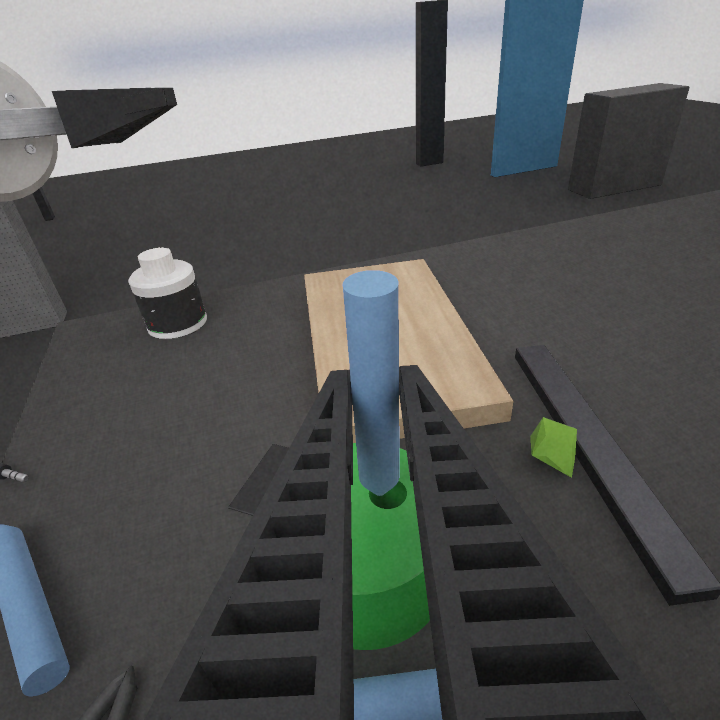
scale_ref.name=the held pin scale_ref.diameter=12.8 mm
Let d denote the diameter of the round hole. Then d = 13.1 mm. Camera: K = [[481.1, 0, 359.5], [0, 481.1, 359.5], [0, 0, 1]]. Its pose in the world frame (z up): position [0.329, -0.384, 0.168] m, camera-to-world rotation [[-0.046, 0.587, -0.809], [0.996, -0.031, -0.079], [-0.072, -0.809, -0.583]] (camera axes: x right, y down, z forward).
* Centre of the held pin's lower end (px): [379, 490]
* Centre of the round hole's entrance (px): [387, 493]
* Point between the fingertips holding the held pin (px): [374, 377]
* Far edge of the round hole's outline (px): [386, 478]
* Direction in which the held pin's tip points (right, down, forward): [0.05, 0.79, 0.61]
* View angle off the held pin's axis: 37 degrees
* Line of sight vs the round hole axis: 39 degrees
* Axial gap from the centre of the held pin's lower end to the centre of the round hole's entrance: 7.2 mm
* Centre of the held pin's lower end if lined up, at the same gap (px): [386, 479]
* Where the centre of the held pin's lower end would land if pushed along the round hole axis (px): [380, 504]
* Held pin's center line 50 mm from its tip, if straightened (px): [370, 367]
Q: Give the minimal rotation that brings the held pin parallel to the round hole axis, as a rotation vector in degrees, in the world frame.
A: [1, -2, 0]
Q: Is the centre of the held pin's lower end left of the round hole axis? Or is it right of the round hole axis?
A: Left
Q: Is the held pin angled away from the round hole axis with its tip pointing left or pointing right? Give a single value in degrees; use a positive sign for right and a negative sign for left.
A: -1
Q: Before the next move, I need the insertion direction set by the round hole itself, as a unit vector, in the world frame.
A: [0.00, 0.00, -1.00]
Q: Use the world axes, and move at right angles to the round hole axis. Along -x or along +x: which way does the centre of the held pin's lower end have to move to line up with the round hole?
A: -x
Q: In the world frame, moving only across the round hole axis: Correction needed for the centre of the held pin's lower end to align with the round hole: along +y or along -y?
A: +y
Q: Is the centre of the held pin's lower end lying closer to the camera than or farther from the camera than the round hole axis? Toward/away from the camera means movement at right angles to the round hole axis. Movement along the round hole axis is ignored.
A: Closer
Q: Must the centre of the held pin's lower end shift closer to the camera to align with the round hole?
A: No
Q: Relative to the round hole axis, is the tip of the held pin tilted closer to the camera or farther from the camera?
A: Farther
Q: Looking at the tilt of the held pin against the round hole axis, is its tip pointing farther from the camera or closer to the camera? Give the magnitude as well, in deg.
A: Farther, 2 degrees
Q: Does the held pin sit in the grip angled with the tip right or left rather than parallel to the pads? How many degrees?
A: Left, 1 degree
